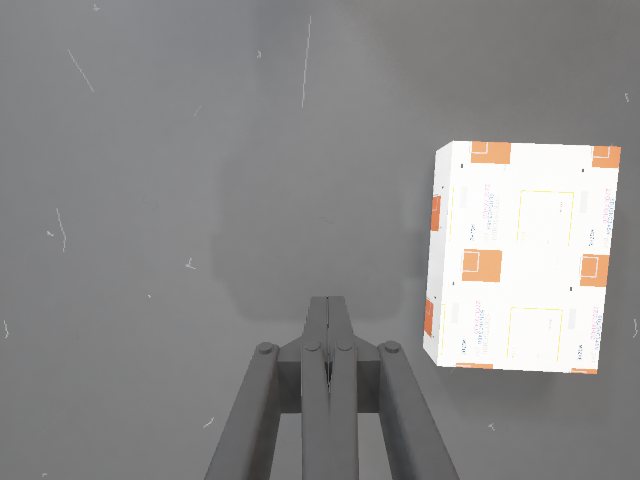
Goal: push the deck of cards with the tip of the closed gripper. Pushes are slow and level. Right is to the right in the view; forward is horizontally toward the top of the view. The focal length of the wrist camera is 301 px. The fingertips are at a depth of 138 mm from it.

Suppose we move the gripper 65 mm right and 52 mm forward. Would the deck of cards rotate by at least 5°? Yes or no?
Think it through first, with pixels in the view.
The push goes from [327, 316] to [475, 200].
In the view, it goes mostly right.
The center of mass is at [512, 256]. Projected to the push's height, it's at [517, 258].
The push's line passes above the center of mass.
Pushing right, above the center of mass, turns it clockwise.
Answer: Yes
